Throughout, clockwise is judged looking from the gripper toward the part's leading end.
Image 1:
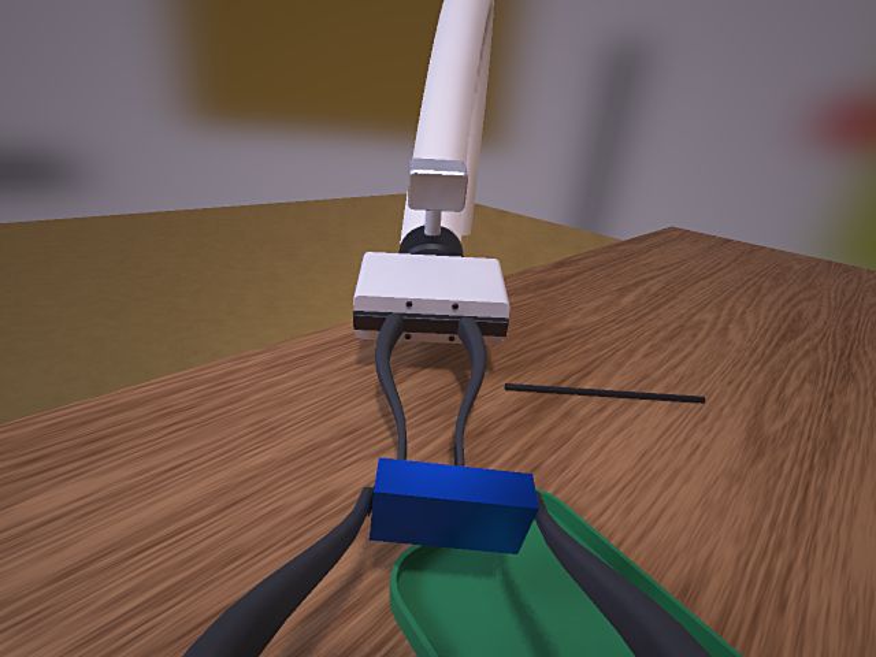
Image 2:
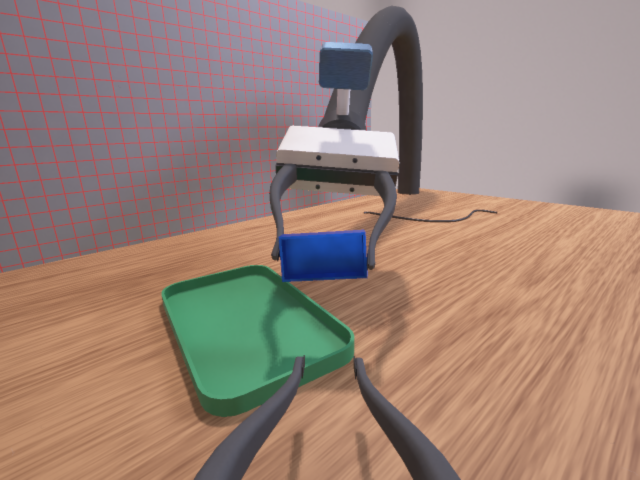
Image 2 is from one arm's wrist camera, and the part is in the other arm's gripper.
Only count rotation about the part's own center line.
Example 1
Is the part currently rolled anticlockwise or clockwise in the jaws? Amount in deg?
9° clockwise
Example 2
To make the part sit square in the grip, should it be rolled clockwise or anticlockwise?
anticlockwise
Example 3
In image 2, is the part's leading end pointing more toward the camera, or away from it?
toward
